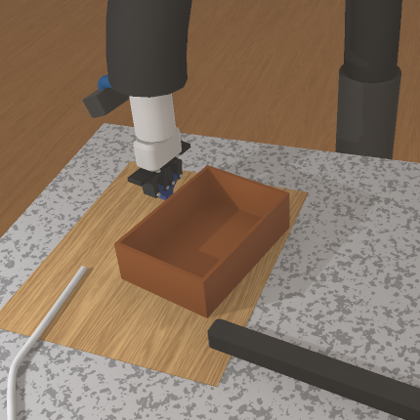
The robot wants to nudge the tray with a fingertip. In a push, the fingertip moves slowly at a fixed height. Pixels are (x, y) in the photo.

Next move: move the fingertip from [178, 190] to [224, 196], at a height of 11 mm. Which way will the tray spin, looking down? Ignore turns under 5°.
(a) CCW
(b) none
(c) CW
c
